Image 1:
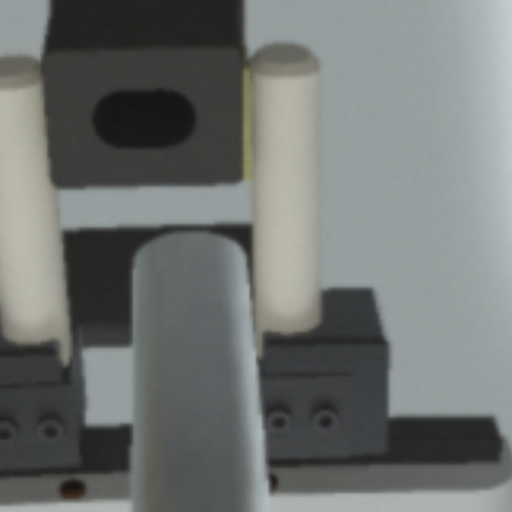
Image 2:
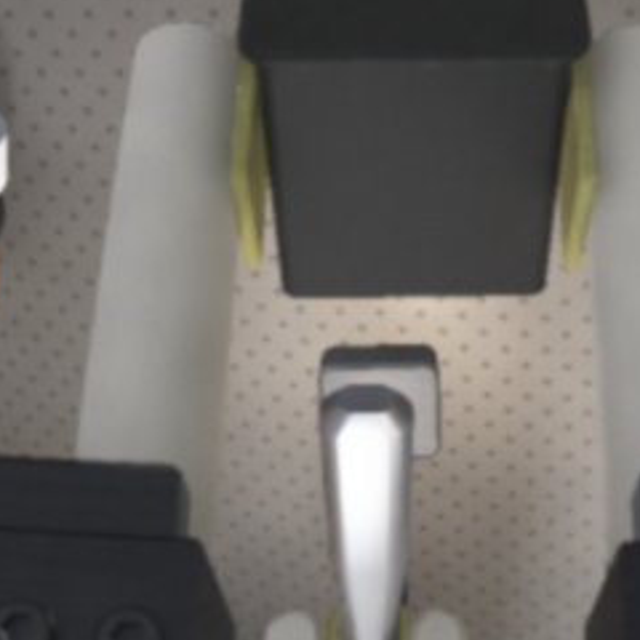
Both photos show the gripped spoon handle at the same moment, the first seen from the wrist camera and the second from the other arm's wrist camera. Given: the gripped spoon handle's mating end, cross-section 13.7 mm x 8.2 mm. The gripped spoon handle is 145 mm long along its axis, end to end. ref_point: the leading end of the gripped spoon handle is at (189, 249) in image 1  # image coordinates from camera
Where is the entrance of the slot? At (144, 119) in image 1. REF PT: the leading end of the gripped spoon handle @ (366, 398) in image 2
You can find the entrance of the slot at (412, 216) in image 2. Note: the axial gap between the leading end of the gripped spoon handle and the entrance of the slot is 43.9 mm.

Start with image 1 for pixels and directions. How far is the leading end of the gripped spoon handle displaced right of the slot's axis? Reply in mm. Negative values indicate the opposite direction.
6

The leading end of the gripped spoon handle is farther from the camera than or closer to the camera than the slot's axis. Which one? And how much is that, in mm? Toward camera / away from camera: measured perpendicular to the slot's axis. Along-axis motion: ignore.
closer, 3 mm

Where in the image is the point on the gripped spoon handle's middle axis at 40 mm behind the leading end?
(197, 438)

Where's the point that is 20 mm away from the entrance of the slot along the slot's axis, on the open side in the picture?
(141, 182)

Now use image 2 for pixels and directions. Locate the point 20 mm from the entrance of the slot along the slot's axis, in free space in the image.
(412, 318)

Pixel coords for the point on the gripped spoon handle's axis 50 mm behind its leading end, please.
(368, 548)

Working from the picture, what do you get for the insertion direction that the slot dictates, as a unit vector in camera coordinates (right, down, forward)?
[-0.01, -0.73, -0.69]

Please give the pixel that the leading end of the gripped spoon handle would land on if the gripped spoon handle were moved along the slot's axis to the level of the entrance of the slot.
(356, 196)

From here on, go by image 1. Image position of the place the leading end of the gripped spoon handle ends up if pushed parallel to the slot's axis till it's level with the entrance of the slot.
(187, 99)
